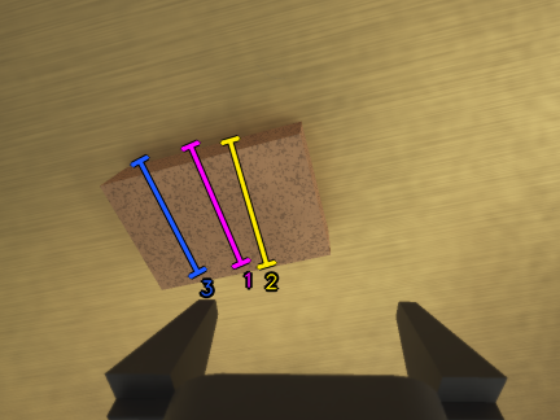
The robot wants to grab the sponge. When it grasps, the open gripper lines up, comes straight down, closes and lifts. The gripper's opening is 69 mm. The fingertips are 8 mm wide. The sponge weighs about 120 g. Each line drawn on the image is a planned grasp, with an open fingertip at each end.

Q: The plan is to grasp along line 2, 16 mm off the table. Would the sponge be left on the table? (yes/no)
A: no
